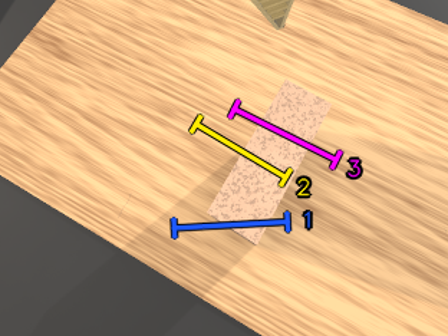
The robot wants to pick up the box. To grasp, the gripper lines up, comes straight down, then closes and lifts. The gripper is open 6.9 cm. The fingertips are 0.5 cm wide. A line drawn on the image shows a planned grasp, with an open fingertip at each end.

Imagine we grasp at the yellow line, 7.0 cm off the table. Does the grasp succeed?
No
